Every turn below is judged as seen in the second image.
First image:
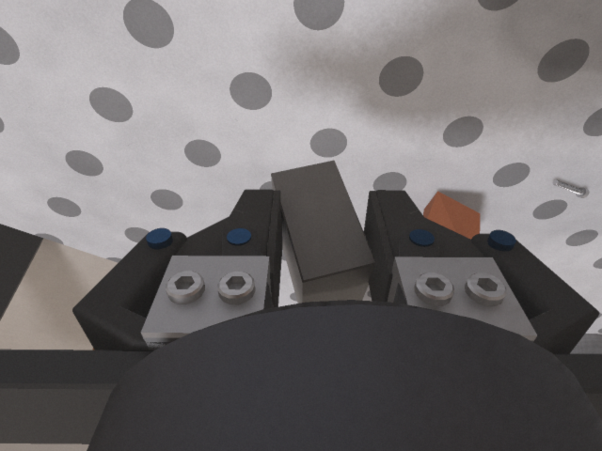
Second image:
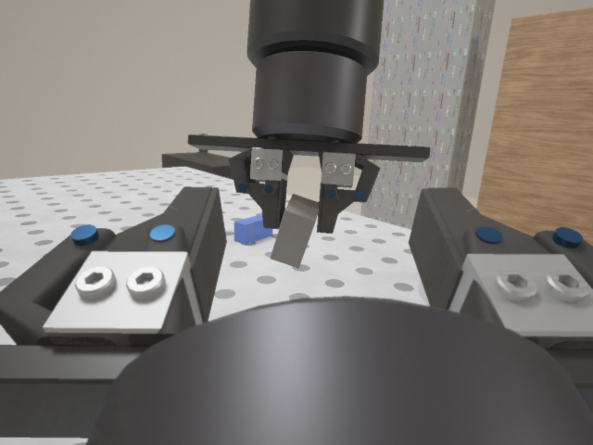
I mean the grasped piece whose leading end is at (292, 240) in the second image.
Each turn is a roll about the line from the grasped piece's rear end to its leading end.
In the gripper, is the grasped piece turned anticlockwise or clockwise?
Clockwise
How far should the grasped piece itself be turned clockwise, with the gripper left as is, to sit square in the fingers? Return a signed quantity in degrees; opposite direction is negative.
-15
